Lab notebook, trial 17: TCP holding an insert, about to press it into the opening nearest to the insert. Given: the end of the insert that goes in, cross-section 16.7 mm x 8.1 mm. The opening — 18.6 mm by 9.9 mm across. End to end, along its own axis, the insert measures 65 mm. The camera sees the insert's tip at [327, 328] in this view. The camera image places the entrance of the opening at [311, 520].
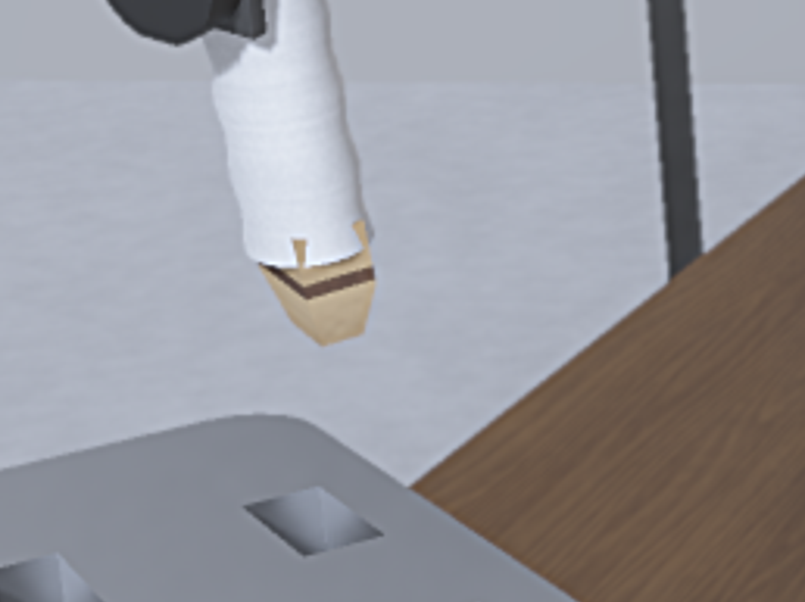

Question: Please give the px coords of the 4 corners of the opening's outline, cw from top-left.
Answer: [241, 506], [319, 486], [385, 535], [303, 557]
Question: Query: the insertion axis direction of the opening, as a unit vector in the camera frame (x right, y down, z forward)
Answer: [0.11, 0.97, 0.20]
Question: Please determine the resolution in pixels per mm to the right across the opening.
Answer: 8.8
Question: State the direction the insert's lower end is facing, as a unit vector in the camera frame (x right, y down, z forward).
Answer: [0.19, 0.95, 0.24]
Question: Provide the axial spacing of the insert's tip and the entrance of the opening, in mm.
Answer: 21.7 mm
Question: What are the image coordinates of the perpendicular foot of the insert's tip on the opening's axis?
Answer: [291, 337]
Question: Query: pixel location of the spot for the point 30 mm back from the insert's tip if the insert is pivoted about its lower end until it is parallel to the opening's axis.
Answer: [299, 67]
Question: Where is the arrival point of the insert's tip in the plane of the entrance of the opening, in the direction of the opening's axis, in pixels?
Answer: [346, 510]
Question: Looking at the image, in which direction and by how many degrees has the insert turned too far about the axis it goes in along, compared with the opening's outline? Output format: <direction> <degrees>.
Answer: clockwise 4.1
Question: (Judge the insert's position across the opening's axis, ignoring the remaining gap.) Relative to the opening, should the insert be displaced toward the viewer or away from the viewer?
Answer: Toward the viewer
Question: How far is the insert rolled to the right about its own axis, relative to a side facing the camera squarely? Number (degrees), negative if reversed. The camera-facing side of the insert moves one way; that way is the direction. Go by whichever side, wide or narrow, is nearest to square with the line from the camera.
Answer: 16.1
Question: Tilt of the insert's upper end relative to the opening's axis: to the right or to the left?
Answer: Left
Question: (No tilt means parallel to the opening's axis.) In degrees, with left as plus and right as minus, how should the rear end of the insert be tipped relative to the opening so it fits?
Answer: -5.1°
